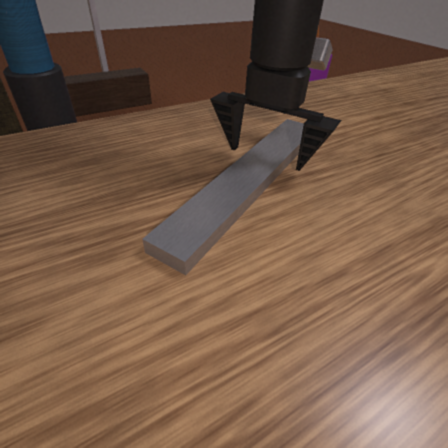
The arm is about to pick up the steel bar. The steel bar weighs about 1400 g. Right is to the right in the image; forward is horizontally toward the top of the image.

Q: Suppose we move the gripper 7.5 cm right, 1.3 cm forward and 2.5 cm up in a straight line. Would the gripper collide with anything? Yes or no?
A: No
